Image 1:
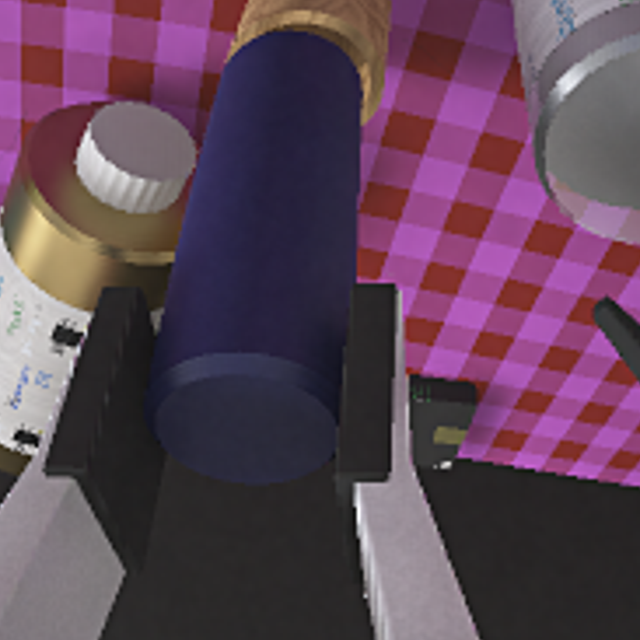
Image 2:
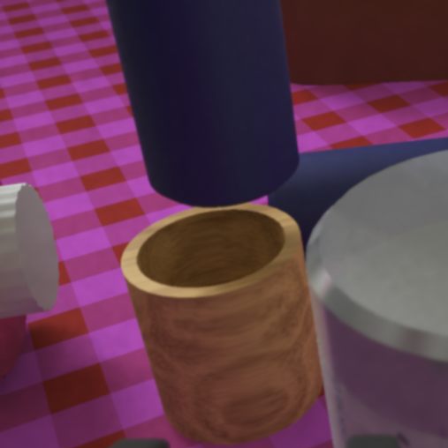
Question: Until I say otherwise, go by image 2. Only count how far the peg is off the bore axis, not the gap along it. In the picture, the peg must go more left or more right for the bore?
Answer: More left
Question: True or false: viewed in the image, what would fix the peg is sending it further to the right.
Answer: False
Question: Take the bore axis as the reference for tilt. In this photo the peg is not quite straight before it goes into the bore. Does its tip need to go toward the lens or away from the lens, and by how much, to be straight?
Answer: Toward the lens, 2°
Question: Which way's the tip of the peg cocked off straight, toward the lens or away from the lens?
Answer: Away
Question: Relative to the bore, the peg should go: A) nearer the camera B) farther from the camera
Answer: A
